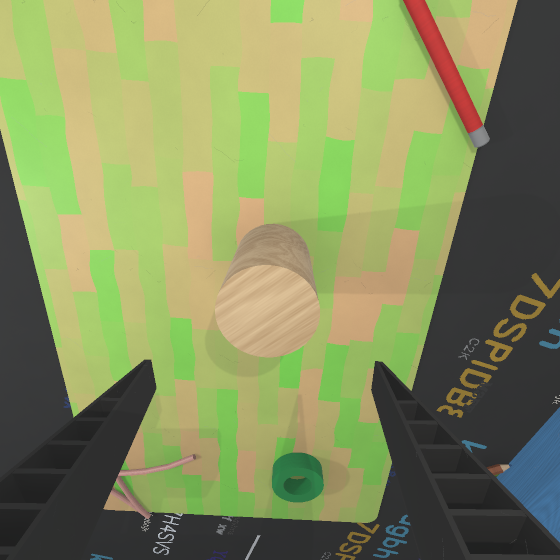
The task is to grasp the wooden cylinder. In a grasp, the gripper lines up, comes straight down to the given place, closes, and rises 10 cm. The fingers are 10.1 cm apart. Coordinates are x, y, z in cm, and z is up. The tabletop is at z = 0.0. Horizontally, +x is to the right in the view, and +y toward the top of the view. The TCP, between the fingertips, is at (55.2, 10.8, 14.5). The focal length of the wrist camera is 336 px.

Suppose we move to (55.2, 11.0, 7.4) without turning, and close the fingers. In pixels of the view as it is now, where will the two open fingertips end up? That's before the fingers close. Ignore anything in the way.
(191, 300) and (346, 300)

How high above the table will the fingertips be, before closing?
7.4 cm

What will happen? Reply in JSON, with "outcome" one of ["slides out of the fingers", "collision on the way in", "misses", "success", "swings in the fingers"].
{"outcome": "success"}
